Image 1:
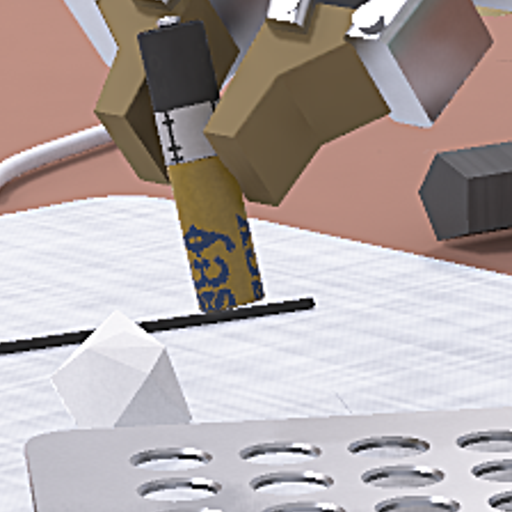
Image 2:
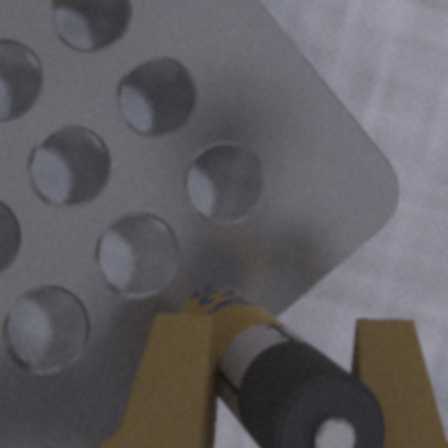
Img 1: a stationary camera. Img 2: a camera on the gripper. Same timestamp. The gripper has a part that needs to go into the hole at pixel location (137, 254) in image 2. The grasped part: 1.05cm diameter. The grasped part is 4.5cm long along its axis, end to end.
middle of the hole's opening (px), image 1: (280, 453)
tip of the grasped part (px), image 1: (233, 305)
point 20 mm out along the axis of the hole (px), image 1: (276, 327)
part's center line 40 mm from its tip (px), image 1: (175, 51)
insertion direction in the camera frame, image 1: [0.01, 0.95, 0.31]
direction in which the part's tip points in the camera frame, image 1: [0.21, 0.96, 0.17]
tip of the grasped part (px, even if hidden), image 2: (215, 325)
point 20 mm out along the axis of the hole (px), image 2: (123, 275)
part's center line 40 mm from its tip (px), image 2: (316, 422)
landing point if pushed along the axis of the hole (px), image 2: (216, 297)
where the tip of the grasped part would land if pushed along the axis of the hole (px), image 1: (237, 434)

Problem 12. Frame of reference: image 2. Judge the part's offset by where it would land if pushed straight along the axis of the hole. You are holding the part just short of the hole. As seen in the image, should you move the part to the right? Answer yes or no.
No

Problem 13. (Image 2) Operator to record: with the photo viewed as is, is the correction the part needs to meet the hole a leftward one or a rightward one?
Leftward

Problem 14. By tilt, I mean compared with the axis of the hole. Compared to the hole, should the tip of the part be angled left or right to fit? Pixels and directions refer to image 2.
Right.

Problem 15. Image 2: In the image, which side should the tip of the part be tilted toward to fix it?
Right

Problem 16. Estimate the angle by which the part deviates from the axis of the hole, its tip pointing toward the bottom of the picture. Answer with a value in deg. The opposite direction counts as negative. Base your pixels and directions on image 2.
-1

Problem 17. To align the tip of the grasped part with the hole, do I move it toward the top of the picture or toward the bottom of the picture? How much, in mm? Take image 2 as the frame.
up, 6 mm

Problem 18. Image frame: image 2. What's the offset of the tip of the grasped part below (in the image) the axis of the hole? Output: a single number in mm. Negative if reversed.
+6
